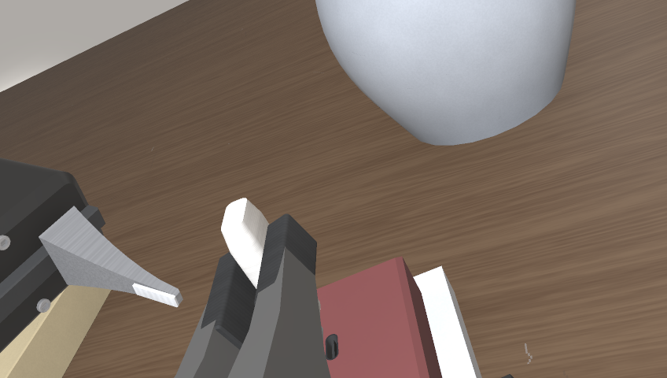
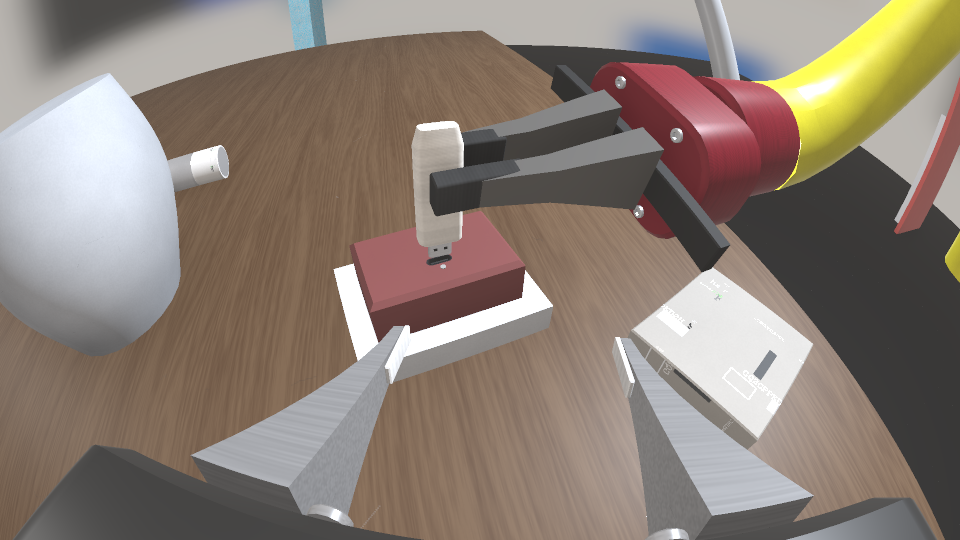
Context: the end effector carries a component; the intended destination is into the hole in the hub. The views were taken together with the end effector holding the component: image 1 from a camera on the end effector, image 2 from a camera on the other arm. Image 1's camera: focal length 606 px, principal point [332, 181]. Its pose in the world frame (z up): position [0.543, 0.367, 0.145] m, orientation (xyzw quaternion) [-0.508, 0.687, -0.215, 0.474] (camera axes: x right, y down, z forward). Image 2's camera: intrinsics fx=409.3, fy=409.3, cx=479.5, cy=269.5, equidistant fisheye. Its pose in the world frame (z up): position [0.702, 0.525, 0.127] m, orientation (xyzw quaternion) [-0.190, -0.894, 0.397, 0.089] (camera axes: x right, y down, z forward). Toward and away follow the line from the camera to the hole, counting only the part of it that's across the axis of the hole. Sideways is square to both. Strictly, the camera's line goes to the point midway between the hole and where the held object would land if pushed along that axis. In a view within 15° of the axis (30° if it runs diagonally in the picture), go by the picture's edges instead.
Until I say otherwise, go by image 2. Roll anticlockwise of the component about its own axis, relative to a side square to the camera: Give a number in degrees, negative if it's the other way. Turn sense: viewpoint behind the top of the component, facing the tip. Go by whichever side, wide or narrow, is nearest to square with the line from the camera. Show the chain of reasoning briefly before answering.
Across its tip, its midline runs from [428, 256] to [450, 252]
Square to the camera, that would run from [428, 254] to [451, 254]
So it's rolled about 16° anticlockwise
Answer: 16
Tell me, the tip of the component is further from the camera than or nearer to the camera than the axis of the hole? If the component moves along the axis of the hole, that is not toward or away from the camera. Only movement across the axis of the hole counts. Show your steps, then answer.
Image 2: tip at [439, 254], hole at [439, 259]
Image 1: tip at [319, 339], hole at [331, 346]
Let g be the gap along the axis, d the offset away from image 2's camera, and s the offset to the right in image 2
s ≈ 0.4 mm
In image 2 it looks 1.9 mm out along the axis: 0.76 g + 0.65 d = 1.9
In image 1 it looks 3.7 mm out along the axis: 0.76 g - 0.41 d - 0.5 s = 3.7
Solving: g = 4.1 mm, d = -1.9 mm
Answer: nearer
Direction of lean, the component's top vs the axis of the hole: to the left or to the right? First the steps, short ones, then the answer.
Tip at [439, 254]
30 mm back along its center line: [438, 178]
If it were straight, that would be at [434, 179]
The difference has a component of 3.3 px to the right
At about 3.25 px/mm, that's 3.3 / 3.25 = 1.0 mm
Its top leans asin(1.0 / 30) = 2° that way, so its tip points to the left
Answer: right
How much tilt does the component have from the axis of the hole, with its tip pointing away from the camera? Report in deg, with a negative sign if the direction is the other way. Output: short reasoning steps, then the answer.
If it were straight, the component would be seen about 50° from end-on
It's seen about 52° from end-on
Its top leans 52 - 50 = 2° further from the camera, so its tip points nearer to the camera
Answer: -2
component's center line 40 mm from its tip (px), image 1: [249, 236]
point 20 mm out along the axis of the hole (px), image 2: [435, 213]
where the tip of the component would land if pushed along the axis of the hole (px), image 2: [440, 263]
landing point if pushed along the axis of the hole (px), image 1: [325, 348]
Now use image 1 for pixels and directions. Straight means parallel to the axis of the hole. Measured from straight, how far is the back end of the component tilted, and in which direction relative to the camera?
2°, toward the camera
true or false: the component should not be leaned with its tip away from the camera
true
